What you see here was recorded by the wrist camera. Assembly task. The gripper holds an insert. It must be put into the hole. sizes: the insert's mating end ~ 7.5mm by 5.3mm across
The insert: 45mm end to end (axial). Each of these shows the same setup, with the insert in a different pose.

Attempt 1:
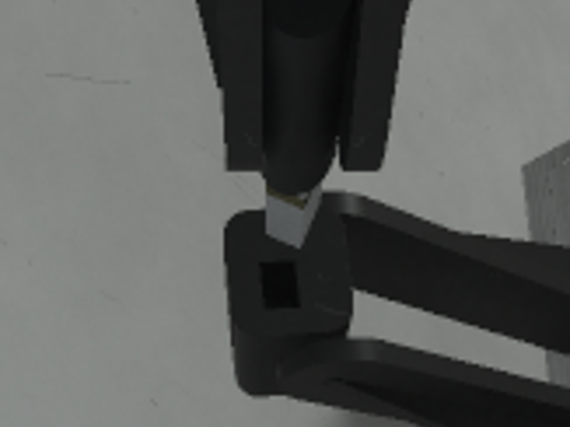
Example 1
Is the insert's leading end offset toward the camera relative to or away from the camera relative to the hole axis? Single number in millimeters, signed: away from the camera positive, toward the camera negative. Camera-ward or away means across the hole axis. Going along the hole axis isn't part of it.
-2.9

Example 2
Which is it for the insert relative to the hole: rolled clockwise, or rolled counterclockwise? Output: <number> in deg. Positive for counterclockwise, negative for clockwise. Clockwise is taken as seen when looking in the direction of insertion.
-28.6

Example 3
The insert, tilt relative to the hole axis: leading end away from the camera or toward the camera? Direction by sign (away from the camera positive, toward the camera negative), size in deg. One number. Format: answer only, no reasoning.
0.0

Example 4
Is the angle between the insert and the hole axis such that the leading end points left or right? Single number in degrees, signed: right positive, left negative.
0.0

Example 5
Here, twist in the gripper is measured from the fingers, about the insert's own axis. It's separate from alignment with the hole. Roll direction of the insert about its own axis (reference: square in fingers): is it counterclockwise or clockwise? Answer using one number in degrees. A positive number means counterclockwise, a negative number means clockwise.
-24.6

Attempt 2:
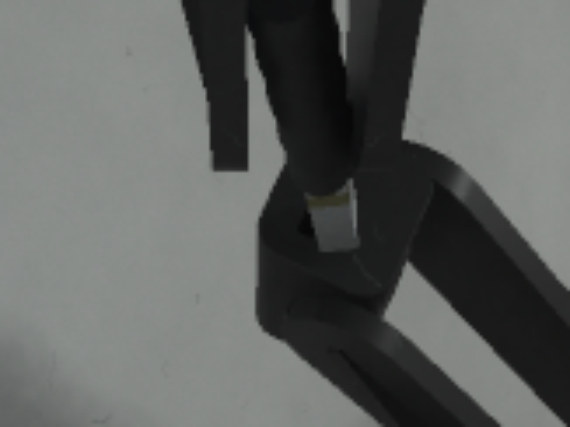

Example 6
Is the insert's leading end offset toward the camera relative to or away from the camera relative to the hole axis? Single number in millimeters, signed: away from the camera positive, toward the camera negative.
-2.0

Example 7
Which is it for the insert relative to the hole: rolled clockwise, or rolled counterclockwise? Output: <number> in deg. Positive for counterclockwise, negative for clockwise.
26.8

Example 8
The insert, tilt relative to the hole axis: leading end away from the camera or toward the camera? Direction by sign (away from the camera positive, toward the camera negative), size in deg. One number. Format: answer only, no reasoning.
-2.9

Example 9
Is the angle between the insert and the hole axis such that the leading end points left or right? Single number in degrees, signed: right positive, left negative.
12.9

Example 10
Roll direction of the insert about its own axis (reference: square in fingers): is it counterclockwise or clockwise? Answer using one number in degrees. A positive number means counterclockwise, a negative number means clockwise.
-0.6
